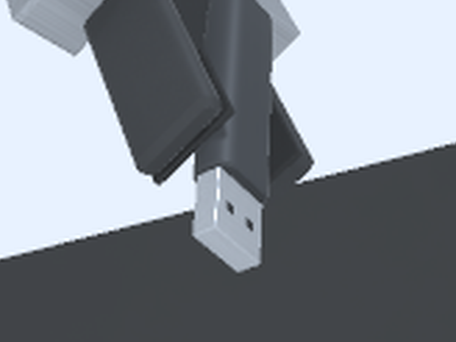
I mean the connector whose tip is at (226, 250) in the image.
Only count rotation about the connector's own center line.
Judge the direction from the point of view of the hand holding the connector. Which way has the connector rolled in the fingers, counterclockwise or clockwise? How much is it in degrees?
Counterclockwise, 5°
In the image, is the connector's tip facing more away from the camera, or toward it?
Toward
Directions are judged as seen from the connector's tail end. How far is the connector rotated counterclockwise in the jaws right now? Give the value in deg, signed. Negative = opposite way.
5
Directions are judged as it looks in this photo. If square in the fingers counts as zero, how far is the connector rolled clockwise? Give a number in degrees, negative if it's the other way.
5
